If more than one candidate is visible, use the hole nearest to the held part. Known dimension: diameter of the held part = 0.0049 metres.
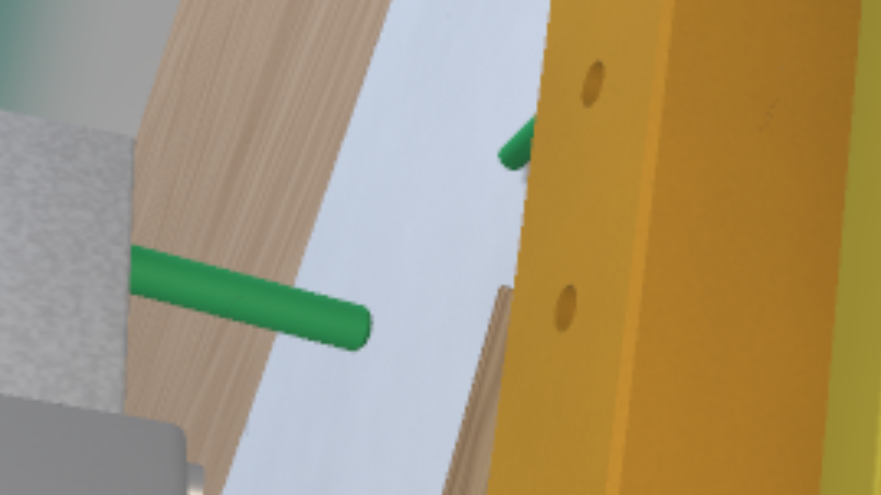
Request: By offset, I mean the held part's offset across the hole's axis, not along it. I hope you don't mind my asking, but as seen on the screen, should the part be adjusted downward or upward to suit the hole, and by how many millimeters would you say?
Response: Upward, 6.7 mm
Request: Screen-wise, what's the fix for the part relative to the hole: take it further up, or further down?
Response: Take it further up on the screen.
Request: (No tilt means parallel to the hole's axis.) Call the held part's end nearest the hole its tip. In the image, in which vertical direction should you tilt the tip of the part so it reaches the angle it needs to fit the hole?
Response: Up
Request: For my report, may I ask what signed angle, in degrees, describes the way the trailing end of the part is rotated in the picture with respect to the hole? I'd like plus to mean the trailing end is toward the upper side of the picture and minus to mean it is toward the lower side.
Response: +3°
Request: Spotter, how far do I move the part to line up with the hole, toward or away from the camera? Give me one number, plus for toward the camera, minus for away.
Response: +3.0 mm
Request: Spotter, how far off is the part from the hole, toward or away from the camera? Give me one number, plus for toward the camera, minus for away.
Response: -3.0 mm
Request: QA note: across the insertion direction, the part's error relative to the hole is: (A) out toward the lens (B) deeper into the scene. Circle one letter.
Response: B
